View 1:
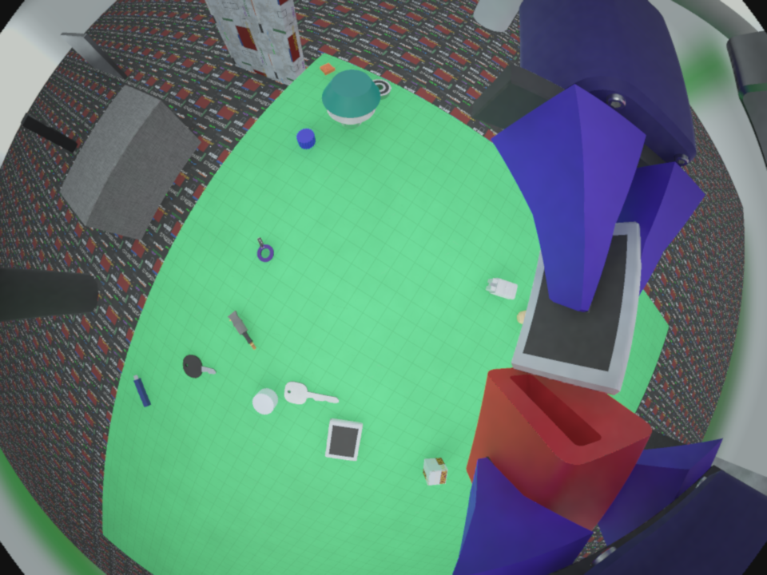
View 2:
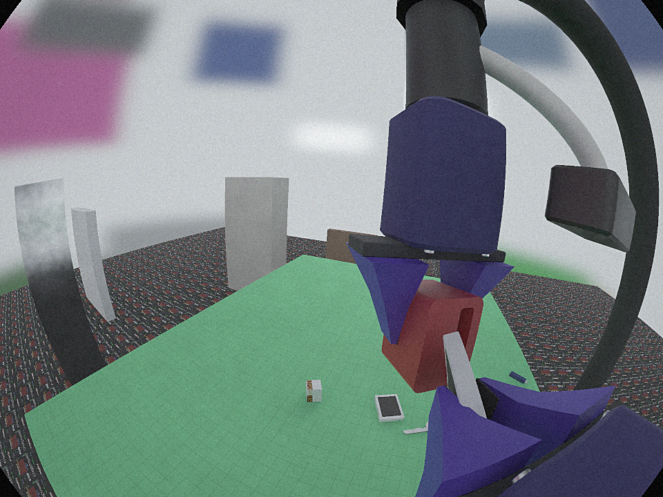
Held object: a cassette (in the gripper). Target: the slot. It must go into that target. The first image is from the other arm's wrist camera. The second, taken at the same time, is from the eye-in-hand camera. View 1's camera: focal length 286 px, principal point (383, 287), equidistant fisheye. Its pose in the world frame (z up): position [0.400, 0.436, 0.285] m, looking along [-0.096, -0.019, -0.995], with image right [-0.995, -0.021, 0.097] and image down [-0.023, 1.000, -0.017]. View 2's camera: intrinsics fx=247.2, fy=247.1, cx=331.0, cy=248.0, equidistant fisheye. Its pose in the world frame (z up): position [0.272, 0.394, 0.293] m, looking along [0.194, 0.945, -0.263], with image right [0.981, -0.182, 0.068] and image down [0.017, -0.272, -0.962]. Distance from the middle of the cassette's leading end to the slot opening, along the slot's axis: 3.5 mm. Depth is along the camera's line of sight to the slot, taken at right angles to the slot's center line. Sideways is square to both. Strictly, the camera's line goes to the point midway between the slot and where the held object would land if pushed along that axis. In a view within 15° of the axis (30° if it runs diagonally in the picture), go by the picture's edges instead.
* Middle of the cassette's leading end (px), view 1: (561, 381)
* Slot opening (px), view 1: (550, 403)
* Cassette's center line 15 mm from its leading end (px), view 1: (575, 330)
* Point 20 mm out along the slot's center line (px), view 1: (568, 331)
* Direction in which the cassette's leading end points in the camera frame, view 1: [-0.35, 0.92, -0.16]
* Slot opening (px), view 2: (460, 344)
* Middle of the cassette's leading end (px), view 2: (452, 358)
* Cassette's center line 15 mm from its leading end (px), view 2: (459, 383)
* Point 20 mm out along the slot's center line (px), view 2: (488, 363)
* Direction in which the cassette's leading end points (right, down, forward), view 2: [0.17, -0.35, 0.92]
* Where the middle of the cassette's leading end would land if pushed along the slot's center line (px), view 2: (448, 355)
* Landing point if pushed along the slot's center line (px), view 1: (558, 392)

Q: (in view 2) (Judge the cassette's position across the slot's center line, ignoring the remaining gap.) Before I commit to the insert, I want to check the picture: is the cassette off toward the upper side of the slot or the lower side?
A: It's off toward the lower side in the picture.

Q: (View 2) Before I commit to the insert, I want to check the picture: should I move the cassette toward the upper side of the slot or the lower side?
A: Move it toward the upper side in the picture.

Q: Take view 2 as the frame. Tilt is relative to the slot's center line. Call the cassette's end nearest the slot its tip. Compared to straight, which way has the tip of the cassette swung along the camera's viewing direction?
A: Away from the camera

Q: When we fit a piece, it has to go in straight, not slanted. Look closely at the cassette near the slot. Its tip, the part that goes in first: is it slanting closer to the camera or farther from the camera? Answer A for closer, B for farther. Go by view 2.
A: B

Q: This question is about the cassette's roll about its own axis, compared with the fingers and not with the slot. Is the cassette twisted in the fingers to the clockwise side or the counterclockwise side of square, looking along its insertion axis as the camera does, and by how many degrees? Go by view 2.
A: the counterclockwise side, 22.6 degrees

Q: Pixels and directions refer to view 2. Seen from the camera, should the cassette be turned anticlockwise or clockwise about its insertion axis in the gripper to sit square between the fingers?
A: Clockwise

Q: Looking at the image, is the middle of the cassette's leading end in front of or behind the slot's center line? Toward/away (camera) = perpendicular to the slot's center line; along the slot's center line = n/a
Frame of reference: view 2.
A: In front

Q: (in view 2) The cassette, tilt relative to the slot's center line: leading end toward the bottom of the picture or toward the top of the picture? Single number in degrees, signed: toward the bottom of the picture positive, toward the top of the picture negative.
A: -25.0

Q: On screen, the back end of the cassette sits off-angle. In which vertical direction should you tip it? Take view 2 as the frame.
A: Up

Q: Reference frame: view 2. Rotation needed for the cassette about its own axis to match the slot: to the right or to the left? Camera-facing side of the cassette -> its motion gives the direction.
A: Right

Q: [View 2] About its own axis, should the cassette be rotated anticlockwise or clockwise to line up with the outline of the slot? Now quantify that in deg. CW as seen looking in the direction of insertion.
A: 23.9° clockwise
